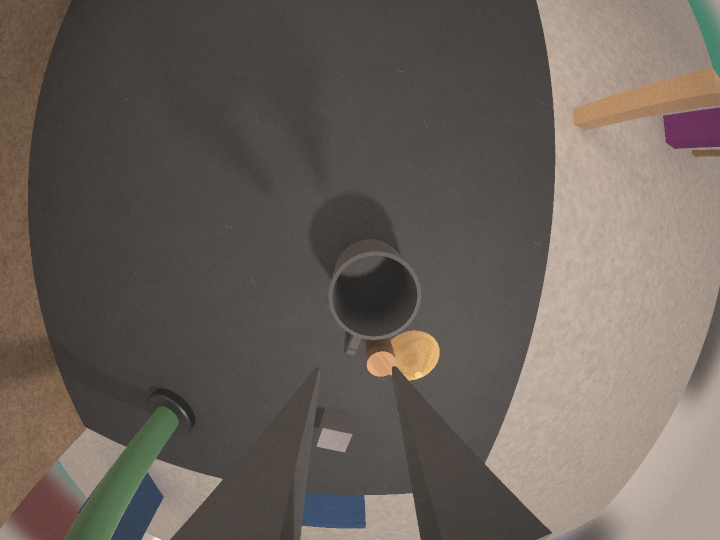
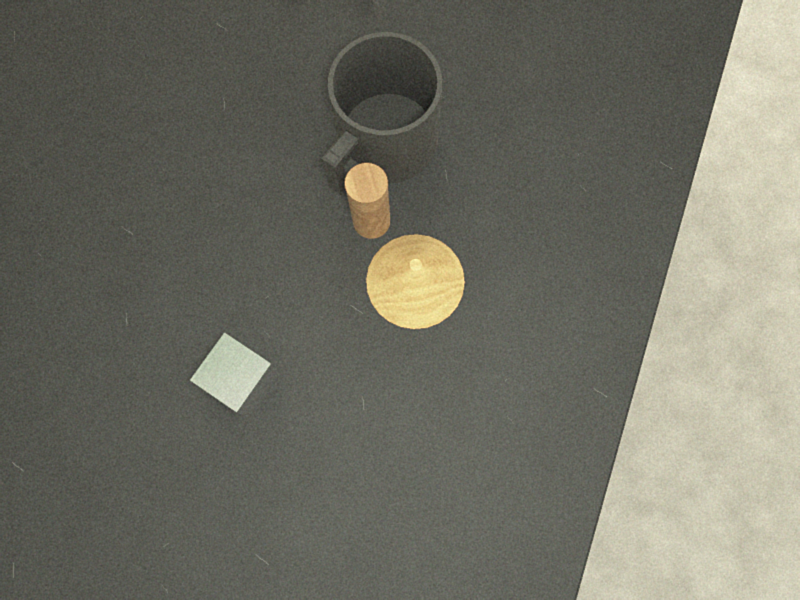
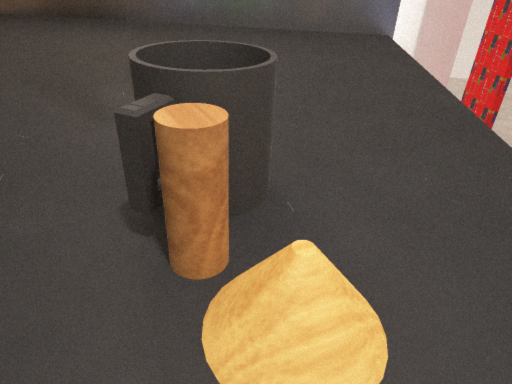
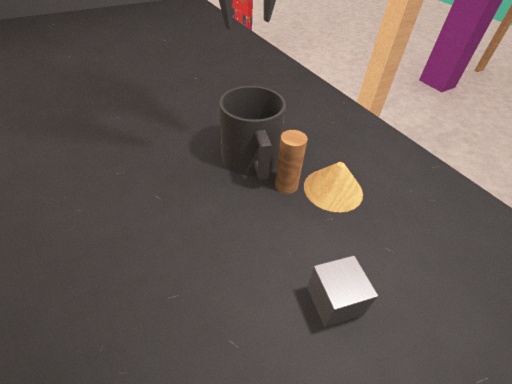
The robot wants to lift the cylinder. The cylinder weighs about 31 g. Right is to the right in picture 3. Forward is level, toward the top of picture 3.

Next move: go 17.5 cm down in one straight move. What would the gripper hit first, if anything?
The mug
